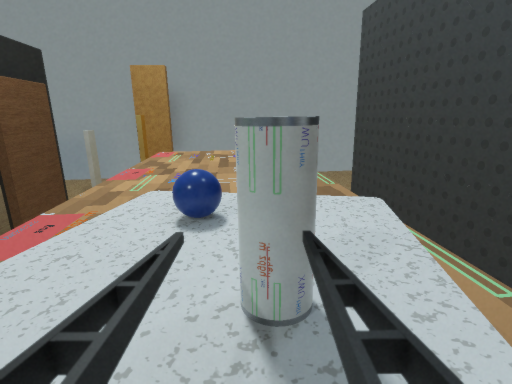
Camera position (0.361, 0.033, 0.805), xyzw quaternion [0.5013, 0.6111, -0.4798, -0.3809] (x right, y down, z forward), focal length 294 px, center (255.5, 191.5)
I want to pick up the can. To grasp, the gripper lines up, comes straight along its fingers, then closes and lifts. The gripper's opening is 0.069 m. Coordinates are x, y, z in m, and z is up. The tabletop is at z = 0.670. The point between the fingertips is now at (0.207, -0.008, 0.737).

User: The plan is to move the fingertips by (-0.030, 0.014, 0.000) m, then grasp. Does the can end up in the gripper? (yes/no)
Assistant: yes

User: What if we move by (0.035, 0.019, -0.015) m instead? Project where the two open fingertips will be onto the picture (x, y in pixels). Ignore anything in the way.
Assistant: (191, 299) and (338, 298)

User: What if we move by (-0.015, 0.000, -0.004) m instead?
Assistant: (195, 233) and (303, 232)

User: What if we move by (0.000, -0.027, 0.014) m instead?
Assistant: (139, 211) and (256, 209)

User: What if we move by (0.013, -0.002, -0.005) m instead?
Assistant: (170, 254) and (296, 253)

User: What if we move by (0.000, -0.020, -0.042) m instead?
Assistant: (159, 296) and (269, 296)

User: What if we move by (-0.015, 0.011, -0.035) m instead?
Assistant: (213, 278) and (319, 277)

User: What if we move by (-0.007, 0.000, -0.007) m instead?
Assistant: (189, 242) and (302, 241)
